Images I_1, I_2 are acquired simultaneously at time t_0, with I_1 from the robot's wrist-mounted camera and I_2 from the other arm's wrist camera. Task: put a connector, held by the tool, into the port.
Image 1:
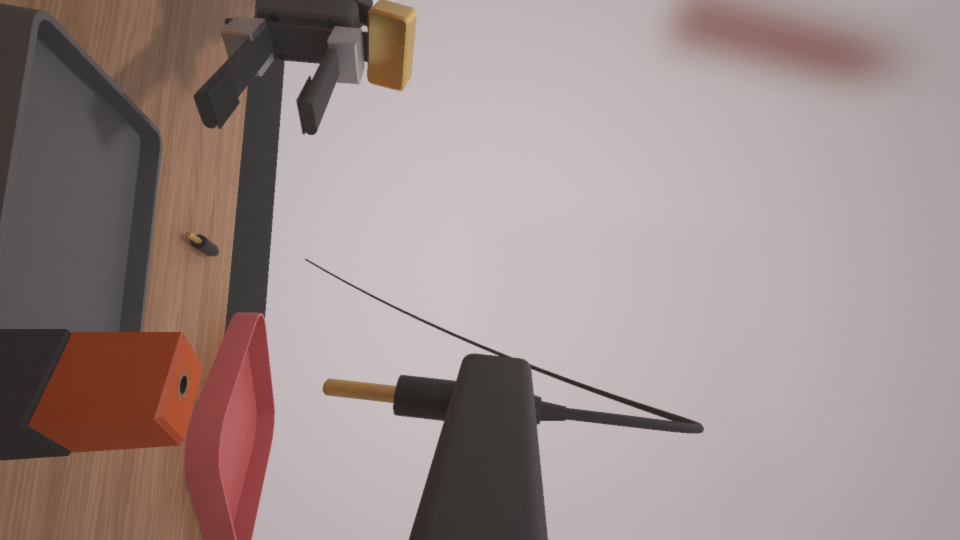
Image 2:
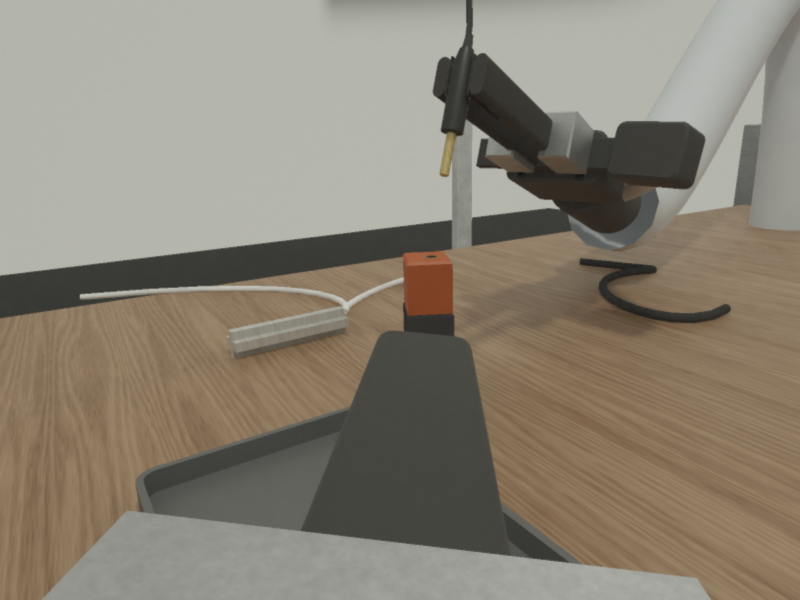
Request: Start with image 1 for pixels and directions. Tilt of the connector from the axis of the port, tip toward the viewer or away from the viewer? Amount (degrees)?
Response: away, 18°
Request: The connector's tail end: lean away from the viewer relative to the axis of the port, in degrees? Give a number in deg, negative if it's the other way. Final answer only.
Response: -18
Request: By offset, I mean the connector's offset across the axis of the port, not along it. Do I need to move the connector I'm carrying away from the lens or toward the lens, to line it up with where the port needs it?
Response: I need to move it away from the lens.
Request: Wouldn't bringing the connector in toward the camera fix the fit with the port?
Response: No
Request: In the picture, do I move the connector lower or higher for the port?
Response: Move it higher in the picture.
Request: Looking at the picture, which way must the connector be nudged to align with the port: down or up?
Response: Up
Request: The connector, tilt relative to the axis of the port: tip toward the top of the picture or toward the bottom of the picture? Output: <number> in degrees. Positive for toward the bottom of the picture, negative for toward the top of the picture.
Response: -8
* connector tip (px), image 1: (325, 386)
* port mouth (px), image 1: (183, 384)
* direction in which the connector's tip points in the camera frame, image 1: [-0.99, -0.10, 0.05]
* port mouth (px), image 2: (431, 256)
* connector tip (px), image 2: (443, 176)
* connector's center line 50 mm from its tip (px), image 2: (466, 54)
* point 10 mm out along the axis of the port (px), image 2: (430, 232)
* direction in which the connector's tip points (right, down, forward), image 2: [-0.18, 0.98, 0.02]
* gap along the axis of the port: 32.1 mm
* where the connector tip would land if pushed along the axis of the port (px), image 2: (444, 253)
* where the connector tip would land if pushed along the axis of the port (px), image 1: (169, 392)
